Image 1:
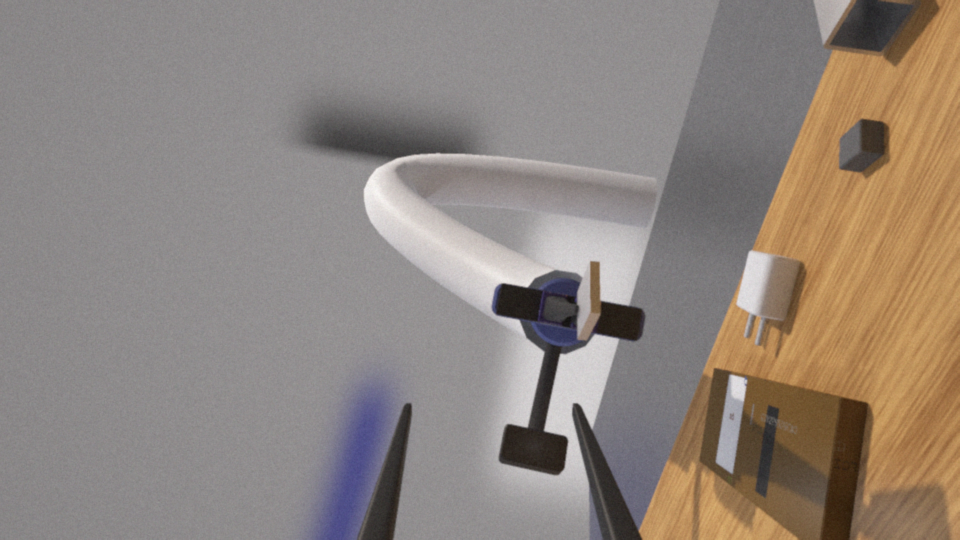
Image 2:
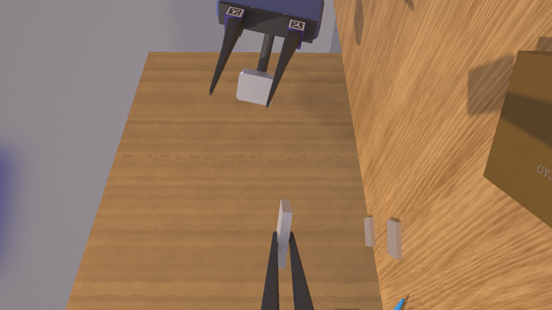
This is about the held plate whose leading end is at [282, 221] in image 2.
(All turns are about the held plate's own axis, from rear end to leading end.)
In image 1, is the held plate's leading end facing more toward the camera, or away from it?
toward
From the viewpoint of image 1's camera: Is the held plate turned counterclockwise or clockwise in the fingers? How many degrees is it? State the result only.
7° counterclockwise
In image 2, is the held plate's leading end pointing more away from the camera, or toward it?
away
